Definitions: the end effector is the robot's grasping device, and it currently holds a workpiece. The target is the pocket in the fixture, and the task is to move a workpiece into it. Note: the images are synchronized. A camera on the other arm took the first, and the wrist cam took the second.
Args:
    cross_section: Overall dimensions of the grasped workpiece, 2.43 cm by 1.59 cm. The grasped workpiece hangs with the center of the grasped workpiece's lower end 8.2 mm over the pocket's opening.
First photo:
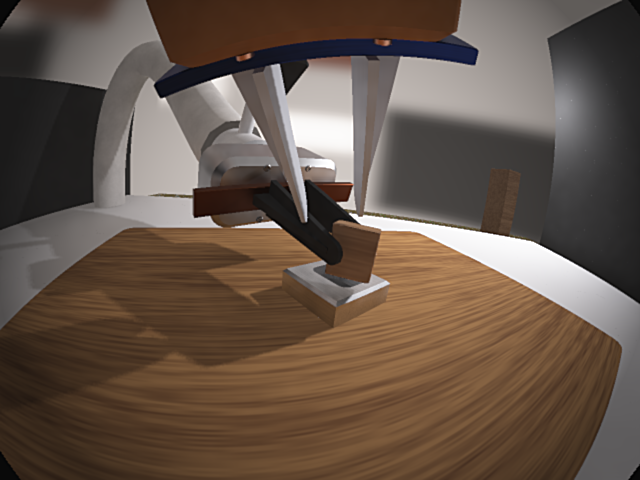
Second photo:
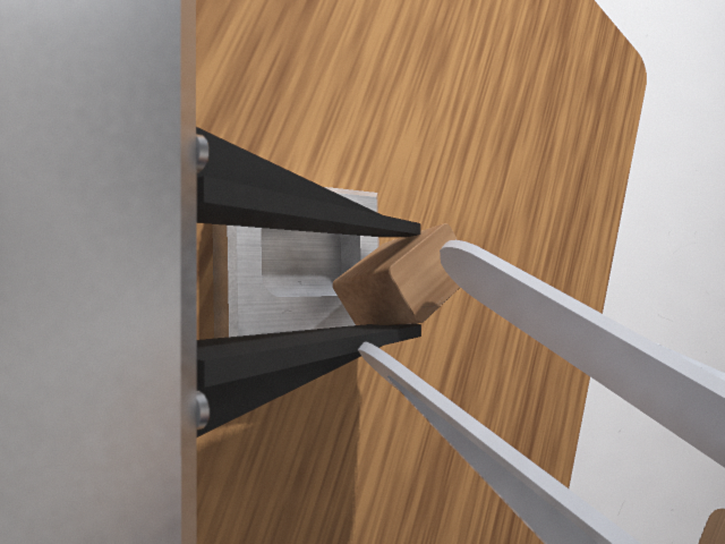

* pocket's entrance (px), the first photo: [339, 274]
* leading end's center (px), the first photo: [348, 274]
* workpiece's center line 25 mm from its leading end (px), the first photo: [357, 230]
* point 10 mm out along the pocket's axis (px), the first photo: [341, 259]
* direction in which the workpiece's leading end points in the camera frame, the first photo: [-0.16, 0.96, 0.24]
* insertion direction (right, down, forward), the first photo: [-0.10, 0.95, 0.29]
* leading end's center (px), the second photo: [373, 284]
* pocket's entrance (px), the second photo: [314, 255]
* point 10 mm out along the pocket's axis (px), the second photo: [331, 251]
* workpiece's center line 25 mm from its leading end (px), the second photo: [429, 272]
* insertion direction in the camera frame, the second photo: [-0.54, 0.06, 0.84]
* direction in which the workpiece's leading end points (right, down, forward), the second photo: [-0.54, 0.14, 0.83]
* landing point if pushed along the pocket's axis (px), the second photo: [357, 285]
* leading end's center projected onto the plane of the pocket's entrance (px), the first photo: [346, 287]
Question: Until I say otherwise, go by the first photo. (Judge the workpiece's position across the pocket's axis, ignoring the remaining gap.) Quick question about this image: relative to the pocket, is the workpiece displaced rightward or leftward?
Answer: It's displaced rightward.
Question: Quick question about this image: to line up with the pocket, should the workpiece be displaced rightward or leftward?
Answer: It should be displaced leftward.
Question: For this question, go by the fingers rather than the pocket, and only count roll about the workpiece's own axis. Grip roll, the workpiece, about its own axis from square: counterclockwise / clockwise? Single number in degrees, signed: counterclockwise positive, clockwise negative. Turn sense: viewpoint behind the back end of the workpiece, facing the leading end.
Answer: 32
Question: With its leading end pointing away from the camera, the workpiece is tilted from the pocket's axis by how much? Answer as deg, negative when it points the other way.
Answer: -3
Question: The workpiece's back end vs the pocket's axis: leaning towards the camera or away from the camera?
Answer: away
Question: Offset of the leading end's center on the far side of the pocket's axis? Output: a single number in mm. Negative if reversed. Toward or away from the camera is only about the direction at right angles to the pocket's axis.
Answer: -17
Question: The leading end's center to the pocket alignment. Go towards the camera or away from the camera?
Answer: away
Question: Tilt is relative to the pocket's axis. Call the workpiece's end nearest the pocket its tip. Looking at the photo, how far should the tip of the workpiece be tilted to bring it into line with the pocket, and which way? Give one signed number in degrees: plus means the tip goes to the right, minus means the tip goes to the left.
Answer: 3°
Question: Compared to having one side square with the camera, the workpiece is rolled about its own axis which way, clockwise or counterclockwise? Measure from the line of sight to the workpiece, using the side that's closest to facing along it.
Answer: clockwise
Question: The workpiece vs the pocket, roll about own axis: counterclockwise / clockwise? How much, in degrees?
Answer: counterclockwise, 32 degrees
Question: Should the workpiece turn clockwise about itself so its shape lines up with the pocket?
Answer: yes
